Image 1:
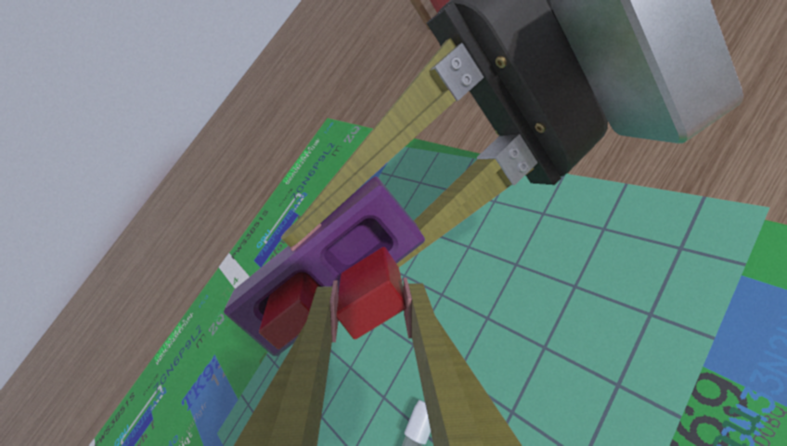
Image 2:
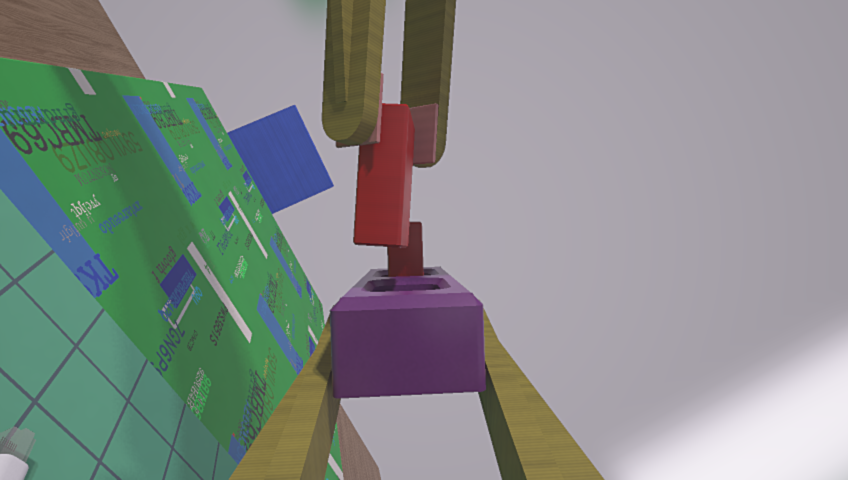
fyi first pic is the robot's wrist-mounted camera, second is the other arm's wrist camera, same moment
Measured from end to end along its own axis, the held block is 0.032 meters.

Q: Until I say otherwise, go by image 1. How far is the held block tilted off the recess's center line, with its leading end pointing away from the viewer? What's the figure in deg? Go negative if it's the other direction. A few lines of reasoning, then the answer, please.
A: Leading end at x=370, y=270
30 mm back along its center line: x=371, y=308
If it were straight, that would be at x=378, y=313
The difference has a component of 5.8 px toward the viewer
At about 2.92 px/mm, that's 5.8 / 2.92 = 2.0 mm
Its tail end leans asin(2.0 / 30) = 4° that way, so its leading end points away from the viewer
Answer: 4
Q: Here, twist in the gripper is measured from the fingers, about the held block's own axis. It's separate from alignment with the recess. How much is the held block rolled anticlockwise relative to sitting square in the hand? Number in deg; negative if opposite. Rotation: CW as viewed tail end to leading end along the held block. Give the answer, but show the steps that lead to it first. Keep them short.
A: Across its leading end, its midline runs from x=349, y=283 to x=390, y=257
Square in the fingers, that would run from x=345, y=271 to x=394, y=269
So it's rolled about 32° anticlockwise
Answer: 32
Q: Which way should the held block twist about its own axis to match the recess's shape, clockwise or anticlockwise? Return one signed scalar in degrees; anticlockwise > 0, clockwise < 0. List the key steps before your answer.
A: Across its leading end, its midline runs from x=349, y=283 to x=390, y=257
Matched to the recess, that would run from x=351, y=285 to x=389, y=256
So it's rolled about 6° clockwise
Answer: 6
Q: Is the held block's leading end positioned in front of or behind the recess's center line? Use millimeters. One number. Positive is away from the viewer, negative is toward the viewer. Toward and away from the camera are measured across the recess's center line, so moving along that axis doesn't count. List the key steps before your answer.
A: Image 1: leading end at x=370, y=270, recess at x=359, y=251
Image 2: leading end at x=382, y=246, recess at x=406, y=283
Let g be the gap along the axis, d the offset away from image 1's camera, and s the offset to the right in image 1
s ≈ 2.6 mm
In image 1 it looks 7.8 mm out along the axis: 0.38 g + 0.92 d - 0.02 s = 7.8
In image 2 it looks 9.1 mm out along the axis: 0.99 g + 0.05 d - 0.09 s = 9.1
Solving: g = 9.2 mm, d = 4.7 mm
Answer: 4.7
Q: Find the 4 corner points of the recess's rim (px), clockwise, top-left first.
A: x=319, y=256, x=371, y=215, x=398, y=246, x=348, y=285
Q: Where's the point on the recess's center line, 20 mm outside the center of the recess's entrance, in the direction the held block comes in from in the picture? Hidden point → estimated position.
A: x=363, y=273
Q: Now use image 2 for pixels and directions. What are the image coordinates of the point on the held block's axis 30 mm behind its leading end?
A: x=389, y=123
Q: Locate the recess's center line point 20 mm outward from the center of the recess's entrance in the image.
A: x=403, y=201
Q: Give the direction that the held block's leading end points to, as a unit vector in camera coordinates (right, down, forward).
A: [-0.06, 1.00, -0.02]
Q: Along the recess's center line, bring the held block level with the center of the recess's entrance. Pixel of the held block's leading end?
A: x=383, y=284
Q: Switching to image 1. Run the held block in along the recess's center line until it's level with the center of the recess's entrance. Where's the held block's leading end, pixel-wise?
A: x=368, y=260
